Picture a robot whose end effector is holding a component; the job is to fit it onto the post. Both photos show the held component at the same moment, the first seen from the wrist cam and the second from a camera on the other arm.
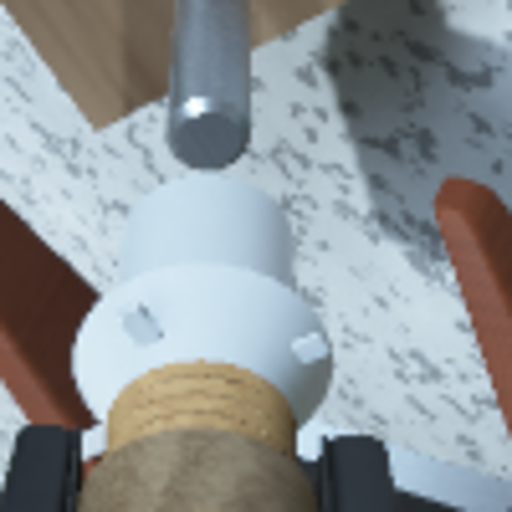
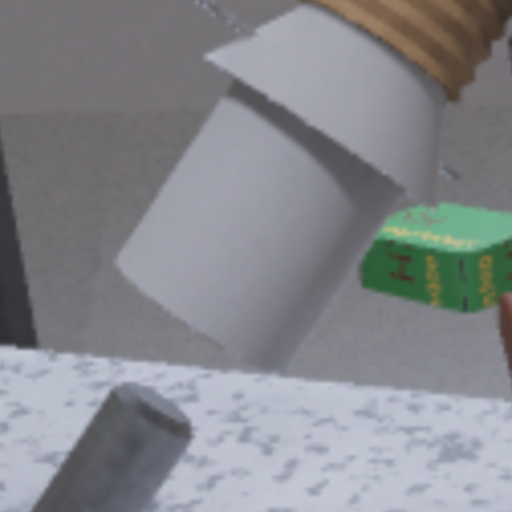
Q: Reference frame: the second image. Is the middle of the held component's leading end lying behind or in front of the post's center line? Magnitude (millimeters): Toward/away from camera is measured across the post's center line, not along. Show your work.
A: The second image: leading end at (199, 317), post at (159, 402)
The first image: leading end at (207, 246), post at (207, 140)
Let g be the gap along the axis, d the offset away from the second image's camera, and s the offset to the right in the second image
s ≈ -1.4 mm
In the second image it looks 9.4 mm out along the axis: 0.98 g + 0.2 d = 9.4
In the first image it looks 12.5 mm out along the axis: 0.54 g - 0.82 d - 0.19 s = 12.5
Solving: g = 11.1 mm, d = -7.6 mm
So: in front, 7.6 mm
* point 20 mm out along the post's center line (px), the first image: (204, 238)
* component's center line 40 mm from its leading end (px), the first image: (199, 478)
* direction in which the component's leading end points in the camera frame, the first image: [0.07, -0.69, 0.72]
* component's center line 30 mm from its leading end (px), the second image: (361, 73)
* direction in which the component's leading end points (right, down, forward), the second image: [-0.55, 0.83, 0.03]
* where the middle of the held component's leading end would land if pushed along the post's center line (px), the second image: (140, 407)
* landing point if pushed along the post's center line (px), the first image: (208, 192)
